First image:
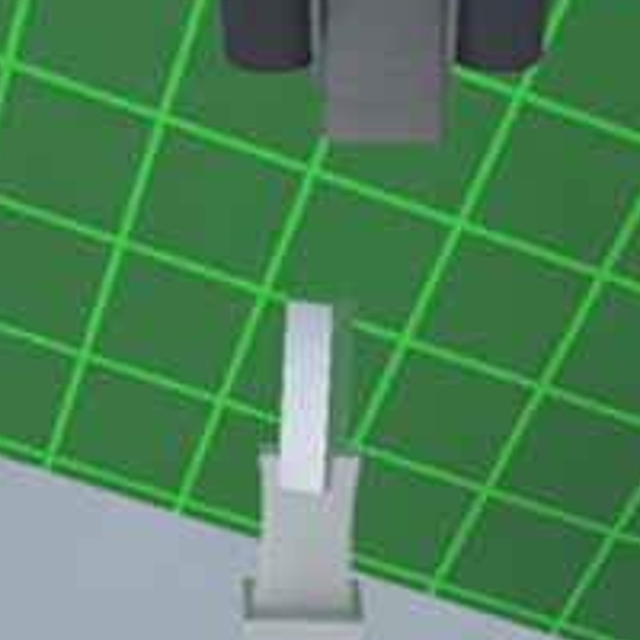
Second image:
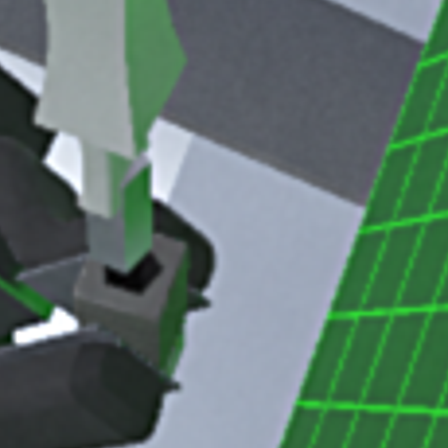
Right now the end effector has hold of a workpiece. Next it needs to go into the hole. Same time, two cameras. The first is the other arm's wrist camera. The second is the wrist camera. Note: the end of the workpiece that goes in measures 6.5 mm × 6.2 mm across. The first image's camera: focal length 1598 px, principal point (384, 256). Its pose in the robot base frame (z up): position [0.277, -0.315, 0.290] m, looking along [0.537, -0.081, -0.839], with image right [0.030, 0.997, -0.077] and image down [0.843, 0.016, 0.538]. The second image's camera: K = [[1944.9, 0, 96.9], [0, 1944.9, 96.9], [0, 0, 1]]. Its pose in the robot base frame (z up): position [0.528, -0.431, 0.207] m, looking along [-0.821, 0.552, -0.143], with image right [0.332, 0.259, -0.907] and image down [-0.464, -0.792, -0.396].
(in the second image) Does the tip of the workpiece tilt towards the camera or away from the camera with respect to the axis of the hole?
Away

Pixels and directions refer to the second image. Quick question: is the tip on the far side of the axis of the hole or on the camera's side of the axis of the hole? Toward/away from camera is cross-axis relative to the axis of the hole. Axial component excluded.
Camera's side

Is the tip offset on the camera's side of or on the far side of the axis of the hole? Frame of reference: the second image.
Camera's side

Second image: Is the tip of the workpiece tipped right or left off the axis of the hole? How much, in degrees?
Right, 1°
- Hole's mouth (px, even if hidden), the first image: (384, 136)
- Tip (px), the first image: (318, 297)
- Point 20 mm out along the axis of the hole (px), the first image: (384, 353)
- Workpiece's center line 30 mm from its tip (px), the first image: (302, 603)
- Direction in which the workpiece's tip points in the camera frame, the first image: [0.06, -0.98, -0.20]
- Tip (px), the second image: (119, 244)
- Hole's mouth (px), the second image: (131, 267)
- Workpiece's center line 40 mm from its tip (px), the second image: (107, 25)
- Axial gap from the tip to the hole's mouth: 14.9 mm
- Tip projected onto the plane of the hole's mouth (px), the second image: (120, 315)
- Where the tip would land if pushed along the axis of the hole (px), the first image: (317, 135)

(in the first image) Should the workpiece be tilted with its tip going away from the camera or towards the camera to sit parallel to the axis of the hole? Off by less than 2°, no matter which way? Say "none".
none
